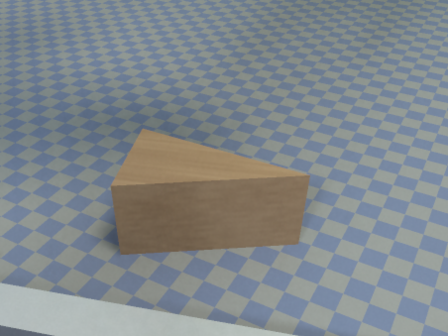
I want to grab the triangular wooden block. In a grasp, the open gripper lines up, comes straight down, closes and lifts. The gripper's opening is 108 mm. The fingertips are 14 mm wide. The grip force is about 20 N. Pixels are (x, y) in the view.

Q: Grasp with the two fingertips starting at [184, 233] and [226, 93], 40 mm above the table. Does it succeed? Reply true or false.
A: false
